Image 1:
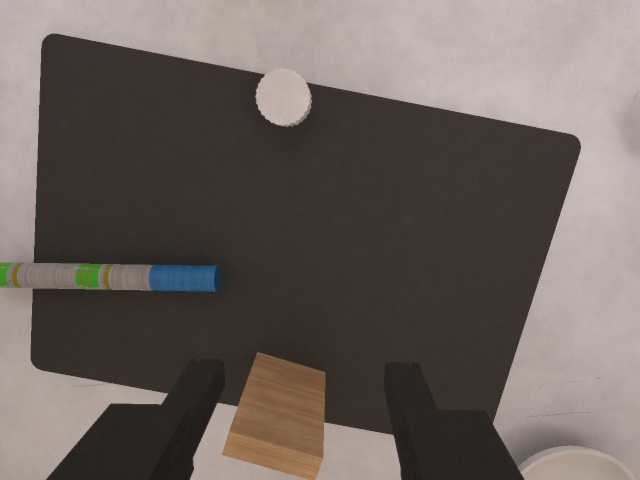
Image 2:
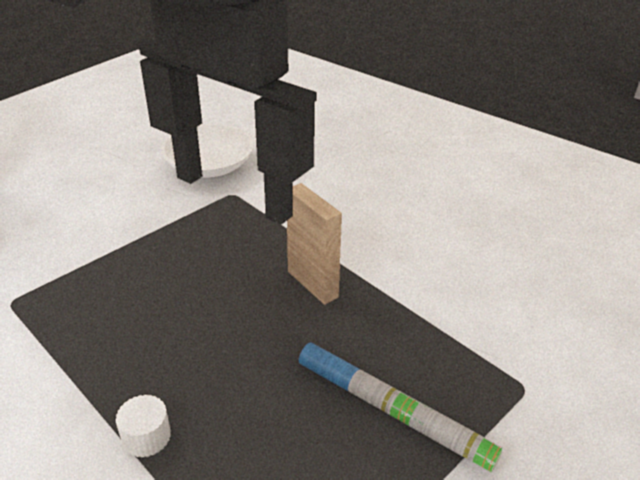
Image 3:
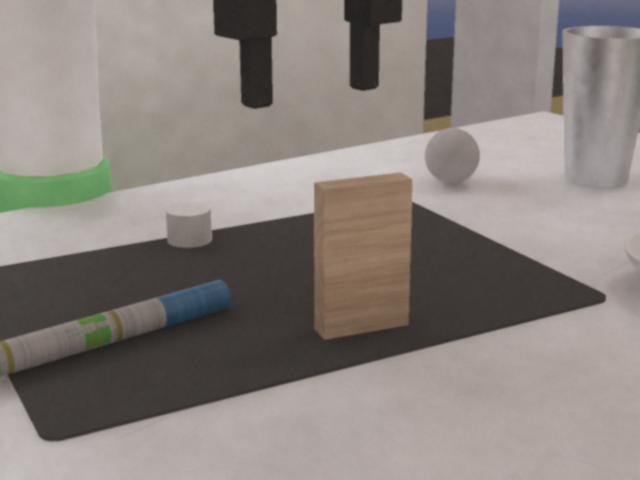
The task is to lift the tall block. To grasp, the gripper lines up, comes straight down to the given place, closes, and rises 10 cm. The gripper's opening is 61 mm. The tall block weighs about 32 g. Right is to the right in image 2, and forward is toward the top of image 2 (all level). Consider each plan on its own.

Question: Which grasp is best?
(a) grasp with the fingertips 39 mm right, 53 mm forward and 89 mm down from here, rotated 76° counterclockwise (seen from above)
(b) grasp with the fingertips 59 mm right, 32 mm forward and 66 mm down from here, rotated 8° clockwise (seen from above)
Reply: (a)
